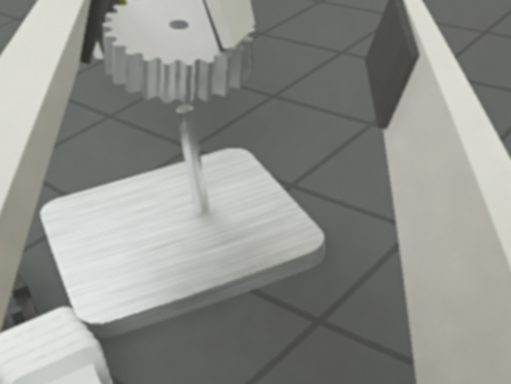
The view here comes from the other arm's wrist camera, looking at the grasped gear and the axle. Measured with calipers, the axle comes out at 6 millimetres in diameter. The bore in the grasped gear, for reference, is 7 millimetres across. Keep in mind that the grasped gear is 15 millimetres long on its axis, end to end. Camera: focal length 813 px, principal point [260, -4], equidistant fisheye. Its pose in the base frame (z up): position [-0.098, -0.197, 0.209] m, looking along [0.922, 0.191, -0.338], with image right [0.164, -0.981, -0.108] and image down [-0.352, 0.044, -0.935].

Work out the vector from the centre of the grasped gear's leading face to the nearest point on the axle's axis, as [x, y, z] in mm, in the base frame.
[-3.2, -0.7, 0.0]
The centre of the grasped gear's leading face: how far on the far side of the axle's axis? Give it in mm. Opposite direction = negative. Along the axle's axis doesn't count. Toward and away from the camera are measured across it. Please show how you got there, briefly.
Bottom at [177, 61], axle at [184, 107]
Gap along the axis ≈ 16.5 mm
Pushed straight on, it lands at [184, 103]
Its miss has a component of 4.1 px to the far side
Scale that way ≈ 1.25 px/mm
Offset = 4.1 / 1.25 = 3.3 mm
Answer: 3.3
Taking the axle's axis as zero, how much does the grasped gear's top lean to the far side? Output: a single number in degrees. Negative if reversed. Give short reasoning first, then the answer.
If it were straight, the grasped gear would be seen about 67° from end-on
It's seen about 58° from end-on
Its top leans 67 - 58 = 9° to the near side, so its bottom points to the far side
Answer: -9
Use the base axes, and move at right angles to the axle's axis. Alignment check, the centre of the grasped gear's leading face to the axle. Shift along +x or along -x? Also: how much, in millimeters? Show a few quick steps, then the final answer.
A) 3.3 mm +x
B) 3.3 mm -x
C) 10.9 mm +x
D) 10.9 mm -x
Move right ≈ -0.4 mm, along [0.32, -0.95, 0.00]
Move to the far side ≈ -3.3 mm, along [0.95, 0.32, 0.00]
x: -0.4 × 0.32 + -3.3 × 0.95 = -3.3 mm
Answer: B
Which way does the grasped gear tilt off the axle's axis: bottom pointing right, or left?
Left
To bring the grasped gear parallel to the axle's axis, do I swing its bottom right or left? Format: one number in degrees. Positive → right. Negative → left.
9
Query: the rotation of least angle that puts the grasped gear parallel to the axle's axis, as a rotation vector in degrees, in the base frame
[-12, 5, 0]
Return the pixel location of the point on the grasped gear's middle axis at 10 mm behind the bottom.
[178, 37]
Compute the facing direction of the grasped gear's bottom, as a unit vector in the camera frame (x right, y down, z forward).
[-0.08, 0.89, 0.45]
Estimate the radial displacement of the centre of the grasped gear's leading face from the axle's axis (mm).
3.3
